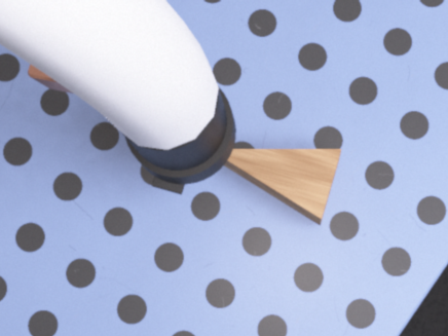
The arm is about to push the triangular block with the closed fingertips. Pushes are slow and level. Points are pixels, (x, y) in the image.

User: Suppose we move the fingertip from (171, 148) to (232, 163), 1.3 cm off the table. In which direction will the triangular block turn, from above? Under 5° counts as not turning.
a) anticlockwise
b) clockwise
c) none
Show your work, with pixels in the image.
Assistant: In the image, it goes mostly right.
The center of mass is at (291, 177).
The push's line passes through the center of mass.
Pushing right, through the center of mass, slides it with almost no turn.
Answer: c
